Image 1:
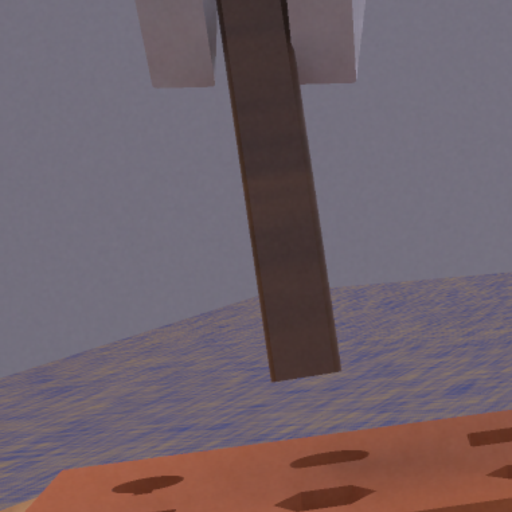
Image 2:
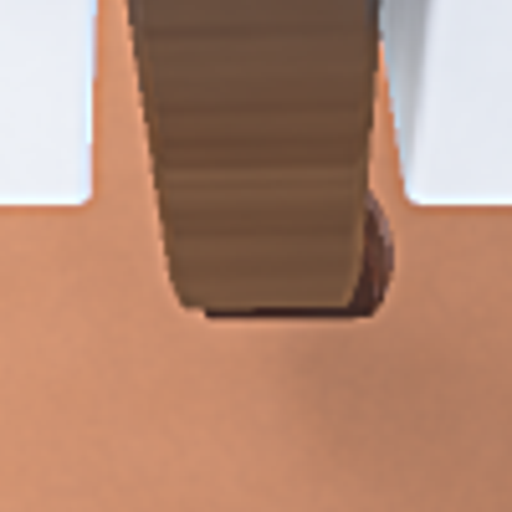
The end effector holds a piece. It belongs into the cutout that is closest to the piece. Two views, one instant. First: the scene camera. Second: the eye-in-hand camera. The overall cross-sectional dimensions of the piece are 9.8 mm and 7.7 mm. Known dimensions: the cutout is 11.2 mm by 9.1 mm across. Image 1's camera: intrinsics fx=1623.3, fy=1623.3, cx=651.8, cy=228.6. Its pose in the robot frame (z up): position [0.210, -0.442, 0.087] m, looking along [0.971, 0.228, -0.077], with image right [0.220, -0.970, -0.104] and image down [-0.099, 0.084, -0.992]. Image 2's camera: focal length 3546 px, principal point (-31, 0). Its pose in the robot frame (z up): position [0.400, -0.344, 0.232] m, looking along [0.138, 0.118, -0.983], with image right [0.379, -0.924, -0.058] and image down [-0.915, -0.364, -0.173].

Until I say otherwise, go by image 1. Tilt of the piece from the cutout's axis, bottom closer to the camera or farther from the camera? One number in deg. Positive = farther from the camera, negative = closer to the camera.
-7

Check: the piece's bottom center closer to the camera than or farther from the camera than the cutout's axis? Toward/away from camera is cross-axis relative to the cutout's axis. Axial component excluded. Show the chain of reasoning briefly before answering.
Bottom at (306, 376), cutout at (329, 459)
Gap along the axis ≈ 12.3 mm
Pushed straight in, it lands at (317, 462)
Its miss has a component of 1.5 px closer to the camera
Scale that way ≈ 1.36 px/mm
Offset = 1.5 / 1.36 = 1.1 mm
Answer: Closer

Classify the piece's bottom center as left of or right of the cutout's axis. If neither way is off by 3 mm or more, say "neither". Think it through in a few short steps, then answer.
Bottom at (306, 376), cutout at (329, 459)
Gap along the axis ≈ 12.3 mm
Pushed straight in, it lands at (317, 462)
Its miss has a component of 12.7 px left
Scale that way ≈ 7.23 px/mm
Offset = 12.7 / 7.23 = 1.8 mm
Answer: neither

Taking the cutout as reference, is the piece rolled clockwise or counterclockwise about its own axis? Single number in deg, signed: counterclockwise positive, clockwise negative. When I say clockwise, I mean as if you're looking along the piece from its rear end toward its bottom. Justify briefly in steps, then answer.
Across its bottom, its midline runs from (271, 382) to (341, 371)
Matched to the cutout, that would run from (271, 382) to (341, 371)
So it's rolled about 0°
Answer: 0
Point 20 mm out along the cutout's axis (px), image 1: (312, 320)
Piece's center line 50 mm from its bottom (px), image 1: (255, 27)
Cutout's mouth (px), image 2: (289, 254)
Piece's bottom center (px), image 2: (263, 253)
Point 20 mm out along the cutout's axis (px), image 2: (302, 212)
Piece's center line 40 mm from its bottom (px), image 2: (255, 29)
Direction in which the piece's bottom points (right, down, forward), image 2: [0.09, 0.29, 0.95]
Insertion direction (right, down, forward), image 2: [0.06, 0.17, 0.98]
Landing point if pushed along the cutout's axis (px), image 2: (258, 276)

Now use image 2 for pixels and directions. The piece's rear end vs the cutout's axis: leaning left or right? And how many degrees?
Left, 2 degrees

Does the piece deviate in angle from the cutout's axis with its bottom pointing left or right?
Right
